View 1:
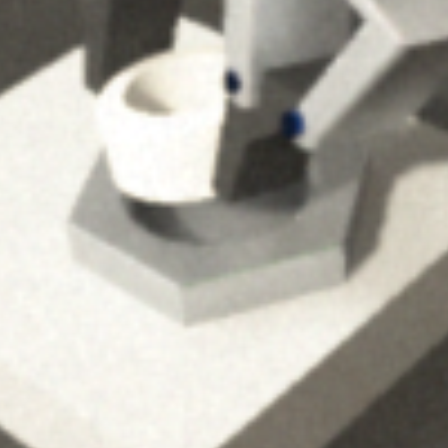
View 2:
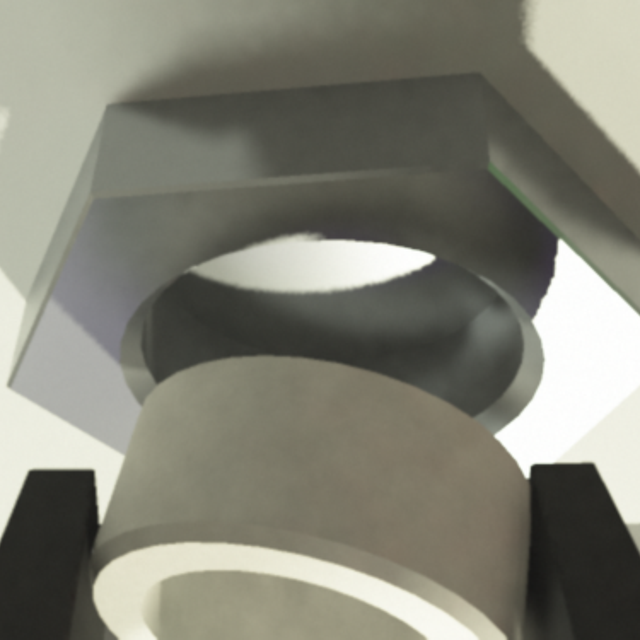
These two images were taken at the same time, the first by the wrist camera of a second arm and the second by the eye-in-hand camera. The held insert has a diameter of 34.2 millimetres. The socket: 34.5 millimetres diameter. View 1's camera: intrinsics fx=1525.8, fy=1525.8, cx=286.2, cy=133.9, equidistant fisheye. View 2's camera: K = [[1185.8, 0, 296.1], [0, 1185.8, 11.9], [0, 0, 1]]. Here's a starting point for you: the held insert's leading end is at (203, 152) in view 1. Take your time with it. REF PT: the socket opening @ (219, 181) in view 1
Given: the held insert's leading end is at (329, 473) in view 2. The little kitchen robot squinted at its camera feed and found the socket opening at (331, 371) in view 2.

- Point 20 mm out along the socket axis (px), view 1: (208, 94)
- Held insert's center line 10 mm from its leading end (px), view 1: (192, 104)
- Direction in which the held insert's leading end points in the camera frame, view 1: [0.18, 0.87, 0.45]
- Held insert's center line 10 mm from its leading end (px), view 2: (305, 590)
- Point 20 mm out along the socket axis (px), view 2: (329, 604)
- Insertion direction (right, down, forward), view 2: [0.03, -0.67, 0.75]
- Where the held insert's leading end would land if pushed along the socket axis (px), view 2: (330, 387)
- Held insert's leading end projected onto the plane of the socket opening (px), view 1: (208, 187)
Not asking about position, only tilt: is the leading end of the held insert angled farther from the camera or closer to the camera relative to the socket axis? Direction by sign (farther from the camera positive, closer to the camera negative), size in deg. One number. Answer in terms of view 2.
+1
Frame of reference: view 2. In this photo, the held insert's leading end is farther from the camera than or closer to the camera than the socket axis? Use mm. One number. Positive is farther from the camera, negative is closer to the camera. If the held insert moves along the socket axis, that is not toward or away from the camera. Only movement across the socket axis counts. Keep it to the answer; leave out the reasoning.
+2.6
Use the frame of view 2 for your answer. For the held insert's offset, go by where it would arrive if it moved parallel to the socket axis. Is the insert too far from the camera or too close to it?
Too far from the camera, by 2.6 mm.
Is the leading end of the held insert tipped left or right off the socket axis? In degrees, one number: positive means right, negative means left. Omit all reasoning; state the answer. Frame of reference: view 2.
+11
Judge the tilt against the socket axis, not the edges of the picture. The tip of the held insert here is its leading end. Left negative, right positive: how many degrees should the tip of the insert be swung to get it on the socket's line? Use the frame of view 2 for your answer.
-11°
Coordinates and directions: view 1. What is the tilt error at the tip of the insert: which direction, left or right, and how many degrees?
Right, 5°
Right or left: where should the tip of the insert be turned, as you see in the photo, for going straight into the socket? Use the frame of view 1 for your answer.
left
